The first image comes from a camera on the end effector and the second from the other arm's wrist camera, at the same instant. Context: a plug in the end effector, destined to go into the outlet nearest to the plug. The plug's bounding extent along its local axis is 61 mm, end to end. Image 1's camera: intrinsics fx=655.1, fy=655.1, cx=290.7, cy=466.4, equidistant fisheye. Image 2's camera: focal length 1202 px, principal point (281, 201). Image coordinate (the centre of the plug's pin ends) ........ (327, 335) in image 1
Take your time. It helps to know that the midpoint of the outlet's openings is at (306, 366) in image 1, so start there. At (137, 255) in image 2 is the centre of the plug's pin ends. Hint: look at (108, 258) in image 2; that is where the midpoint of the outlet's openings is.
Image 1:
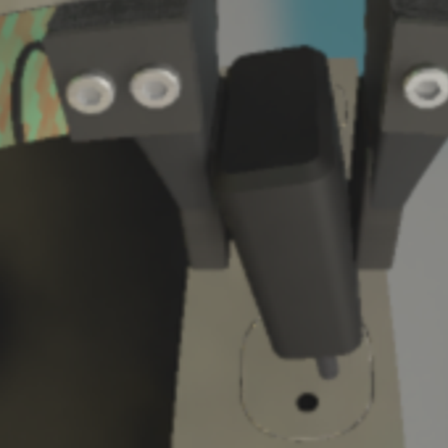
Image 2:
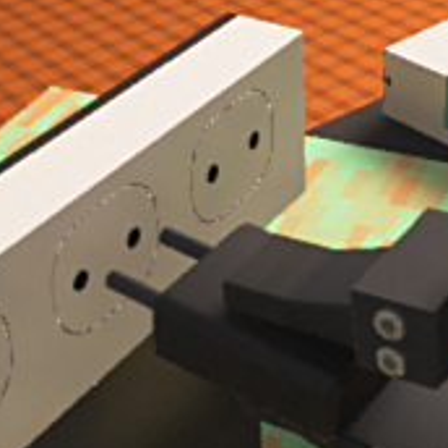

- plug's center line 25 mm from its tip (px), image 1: (310, 259)
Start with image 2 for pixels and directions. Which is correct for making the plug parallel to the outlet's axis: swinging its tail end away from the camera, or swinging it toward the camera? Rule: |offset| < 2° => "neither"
toward
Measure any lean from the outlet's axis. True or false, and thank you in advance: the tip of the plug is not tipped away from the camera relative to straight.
True
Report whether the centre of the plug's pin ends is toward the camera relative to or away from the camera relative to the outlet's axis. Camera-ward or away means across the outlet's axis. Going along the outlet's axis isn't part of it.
toward
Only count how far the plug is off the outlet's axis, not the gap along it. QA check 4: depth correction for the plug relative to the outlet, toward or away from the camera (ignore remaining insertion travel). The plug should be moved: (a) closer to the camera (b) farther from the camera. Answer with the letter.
b
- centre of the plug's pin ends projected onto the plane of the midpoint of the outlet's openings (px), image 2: (102, 242)
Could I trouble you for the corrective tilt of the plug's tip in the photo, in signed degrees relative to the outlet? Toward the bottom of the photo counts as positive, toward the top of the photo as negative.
+4°
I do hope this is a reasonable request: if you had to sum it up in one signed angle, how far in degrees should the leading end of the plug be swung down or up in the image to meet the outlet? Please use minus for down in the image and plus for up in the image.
-4°
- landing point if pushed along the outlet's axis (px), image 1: (329, 361)
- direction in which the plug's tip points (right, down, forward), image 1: [0.18, 0.40, 0.90]
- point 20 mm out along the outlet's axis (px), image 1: (300, 313)
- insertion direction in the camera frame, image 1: [0.08, 0.41, 0.91]
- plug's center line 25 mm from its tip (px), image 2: (230, 299)
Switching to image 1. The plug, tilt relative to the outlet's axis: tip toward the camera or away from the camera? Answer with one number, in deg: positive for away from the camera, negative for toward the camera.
0
